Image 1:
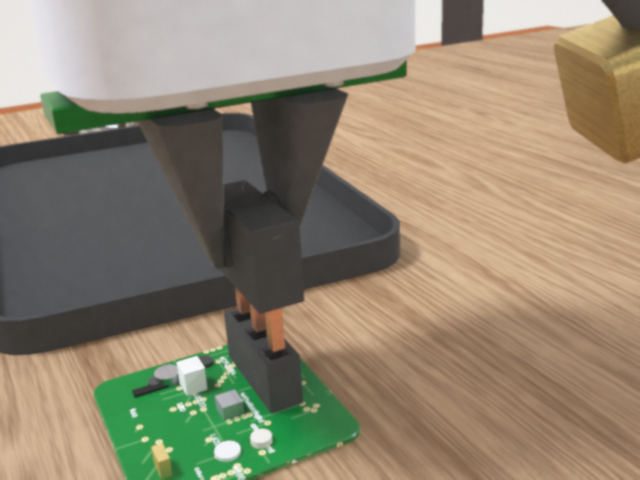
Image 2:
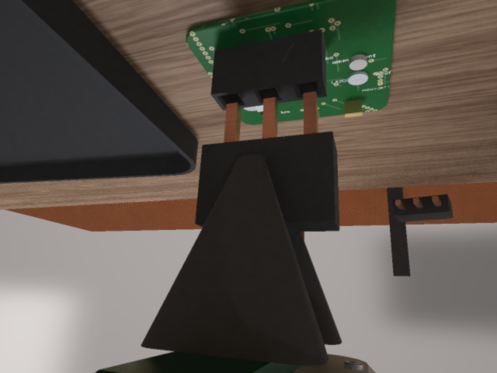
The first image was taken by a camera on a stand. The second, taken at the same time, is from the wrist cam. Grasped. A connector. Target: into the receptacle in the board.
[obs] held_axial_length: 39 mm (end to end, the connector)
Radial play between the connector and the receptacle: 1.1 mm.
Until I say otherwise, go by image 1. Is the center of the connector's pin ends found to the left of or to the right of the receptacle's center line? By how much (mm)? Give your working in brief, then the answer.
Leading end at (260, 327), receptacle at (259, 332)
Gap along the axis ≈ 2.0 mm
Pushed straight in, it lands at (260, 333)
Its miss has a component of 1.0 px right
Scale that way ≈ 3.43 px/mm
Offset = 1.0 / 3.43 = 0.3 mm
Answer: 0.3 mm right
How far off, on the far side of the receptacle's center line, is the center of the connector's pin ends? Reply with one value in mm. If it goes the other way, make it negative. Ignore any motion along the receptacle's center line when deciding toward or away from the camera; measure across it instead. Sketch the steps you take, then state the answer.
Image 1: leading end at (260, 327), receptacle at (259, 332)
Image 2: leading end at (270, 101), receptacle at (268, 95)
Let g be the gap along the axis, d the offset away from image 1's camera, and s the offset to the right in image 1
s ≈ 0.3 mm
In image 1 it looks 1.3 mm out along the axis: 0.86 g + 0.51 d = 1.3
In image 2 it looks 0.9 mm across the axis (right is positive): -1.0 d + 0.06 s = 0.9
Solving: g = 2.0 mm, d = -0.9 mm
Answer: -0.9
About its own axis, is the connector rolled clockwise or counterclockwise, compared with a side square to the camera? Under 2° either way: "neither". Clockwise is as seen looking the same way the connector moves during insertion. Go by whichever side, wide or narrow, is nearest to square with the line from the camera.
counterclockwise
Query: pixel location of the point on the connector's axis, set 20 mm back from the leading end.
(254, 266)
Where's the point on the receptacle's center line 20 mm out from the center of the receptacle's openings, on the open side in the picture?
(253, 271)
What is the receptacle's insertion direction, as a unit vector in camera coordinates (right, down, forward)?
[0.05, 0.91, 0.41]
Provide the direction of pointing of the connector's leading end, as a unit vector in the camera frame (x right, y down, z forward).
[0.05, 0.91, 0.41]
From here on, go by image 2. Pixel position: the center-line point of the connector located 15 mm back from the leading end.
(269, 146)
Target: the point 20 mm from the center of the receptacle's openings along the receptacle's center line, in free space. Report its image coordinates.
(266, 156)
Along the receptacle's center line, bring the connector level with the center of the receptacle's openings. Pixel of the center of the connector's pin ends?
(271, 95)
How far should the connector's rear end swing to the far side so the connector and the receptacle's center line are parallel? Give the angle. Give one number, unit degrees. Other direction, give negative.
0
